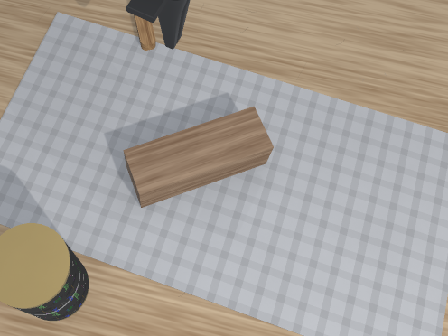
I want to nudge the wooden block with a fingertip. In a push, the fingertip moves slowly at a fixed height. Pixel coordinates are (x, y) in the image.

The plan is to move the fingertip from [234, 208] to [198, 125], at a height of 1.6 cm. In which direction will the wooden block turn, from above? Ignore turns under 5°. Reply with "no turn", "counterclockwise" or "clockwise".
counterclockwise
